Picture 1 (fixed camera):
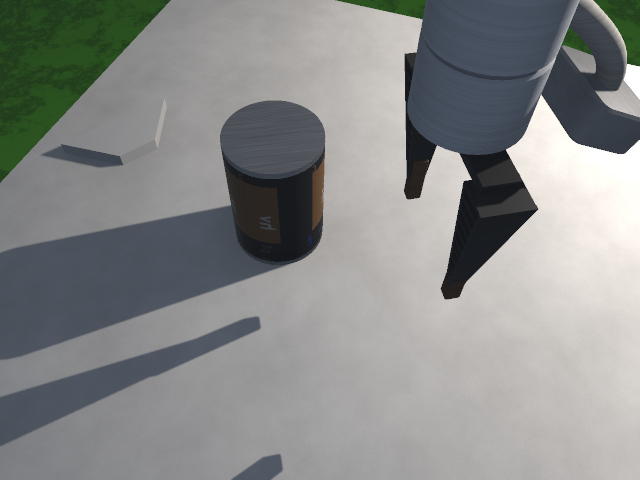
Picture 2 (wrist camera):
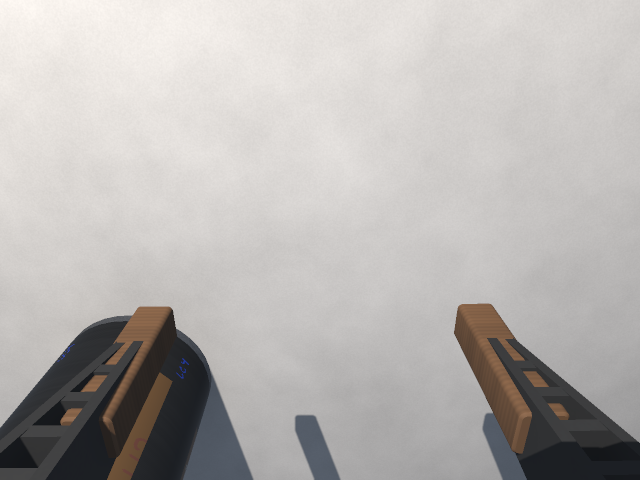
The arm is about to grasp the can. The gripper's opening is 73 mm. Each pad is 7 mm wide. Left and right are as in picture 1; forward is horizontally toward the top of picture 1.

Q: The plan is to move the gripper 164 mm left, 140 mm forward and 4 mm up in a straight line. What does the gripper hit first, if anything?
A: The can
